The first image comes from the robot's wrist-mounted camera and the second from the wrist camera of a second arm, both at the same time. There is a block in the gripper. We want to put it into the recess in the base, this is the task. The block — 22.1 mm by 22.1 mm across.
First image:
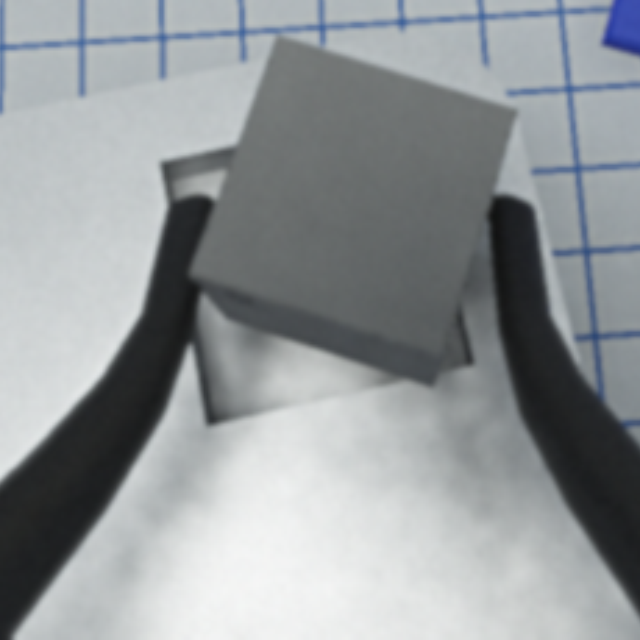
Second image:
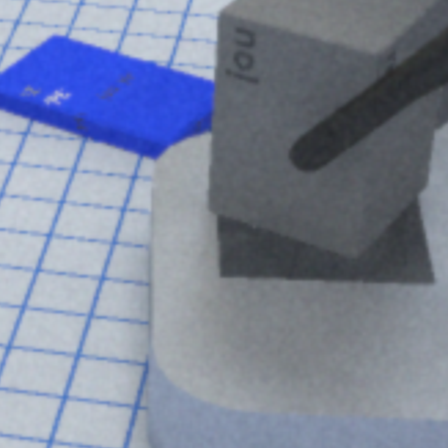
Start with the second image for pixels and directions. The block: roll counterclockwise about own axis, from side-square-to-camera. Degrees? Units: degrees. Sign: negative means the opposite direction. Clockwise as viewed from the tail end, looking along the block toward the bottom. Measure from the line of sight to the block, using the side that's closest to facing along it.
-24

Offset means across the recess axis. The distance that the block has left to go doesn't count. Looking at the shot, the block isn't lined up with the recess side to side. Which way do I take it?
Right

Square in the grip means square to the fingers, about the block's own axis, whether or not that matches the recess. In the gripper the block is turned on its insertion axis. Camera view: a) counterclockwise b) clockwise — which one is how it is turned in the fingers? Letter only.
b

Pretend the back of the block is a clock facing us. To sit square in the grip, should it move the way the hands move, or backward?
It should move backward, 18°.

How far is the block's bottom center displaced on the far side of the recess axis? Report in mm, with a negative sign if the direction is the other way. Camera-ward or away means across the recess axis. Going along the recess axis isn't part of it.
5.3

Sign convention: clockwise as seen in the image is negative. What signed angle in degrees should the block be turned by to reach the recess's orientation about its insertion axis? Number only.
31

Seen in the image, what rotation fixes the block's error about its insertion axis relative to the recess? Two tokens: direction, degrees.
anticlockwise 31
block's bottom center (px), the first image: (363, 249)
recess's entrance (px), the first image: (313, 261)
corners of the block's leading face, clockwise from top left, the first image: (297, 118), (497, 181), (433, 389), (226, 319)
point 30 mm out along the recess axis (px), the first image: (296, 209)
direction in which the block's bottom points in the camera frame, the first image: [0.00, 0.33, 0.94]
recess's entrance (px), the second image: (320, 223)
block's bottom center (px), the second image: (318, 199)
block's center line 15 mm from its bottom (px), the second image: (327, 102)
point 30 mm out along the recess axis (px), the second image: (341, 22)
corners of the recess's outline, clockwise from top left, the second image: (214, 167), (413, 173), (436, 285), (219, 277)
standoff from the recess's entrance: 0.5 mm
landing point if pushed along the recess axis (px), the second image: (317, 202)
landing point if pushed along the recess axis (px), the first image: (363, 250)

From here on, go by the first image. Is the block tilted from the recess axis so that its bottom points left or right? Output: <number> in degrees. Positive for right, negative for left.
0
